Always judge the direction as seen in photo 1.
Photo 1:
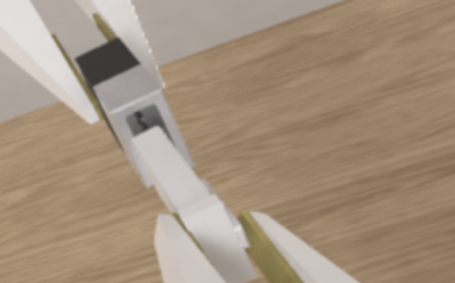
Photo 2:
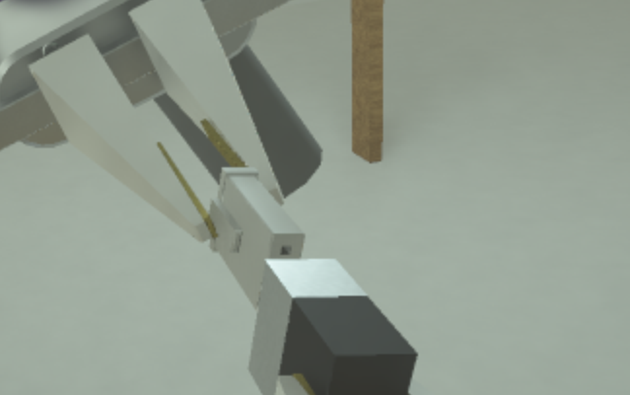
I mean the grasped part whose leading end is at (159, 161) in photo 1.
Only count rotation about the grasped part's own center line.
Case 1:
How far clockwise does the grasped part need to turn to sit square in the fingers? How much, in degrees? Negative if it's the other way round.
+30
